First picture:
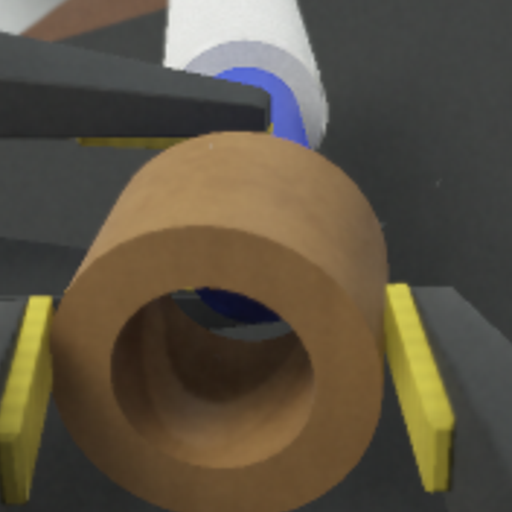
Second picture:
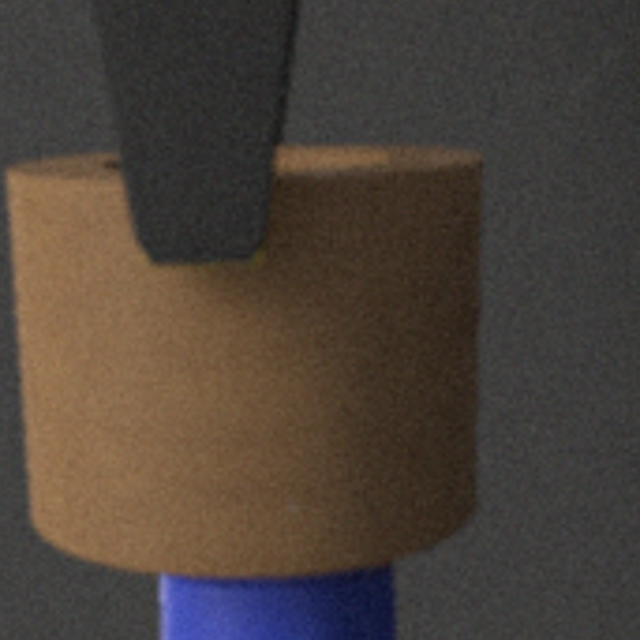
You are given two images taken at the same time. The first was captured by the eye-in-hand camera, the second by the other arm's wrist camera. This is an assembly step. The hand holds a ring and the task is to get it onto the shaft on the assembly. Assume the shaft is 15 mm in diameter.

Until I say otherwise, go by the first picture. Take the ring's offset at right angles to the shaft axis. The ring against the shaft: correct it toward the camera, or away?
away
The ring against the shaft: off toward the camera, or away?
toward the camera
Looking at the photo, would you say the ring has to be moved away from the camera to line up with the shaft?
Yes
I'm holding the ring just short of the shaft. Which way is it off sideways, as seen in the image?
Left.
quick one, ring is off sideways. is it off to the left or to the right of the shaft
to the left
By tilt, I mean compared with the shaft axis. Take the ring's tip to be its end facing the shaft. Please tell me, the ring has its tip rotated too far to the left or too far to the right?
Too far to the right.
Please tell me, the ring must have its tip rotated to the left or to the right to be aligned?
To the left.
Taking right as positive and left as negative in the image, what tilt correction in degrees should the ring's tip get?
-9.5°
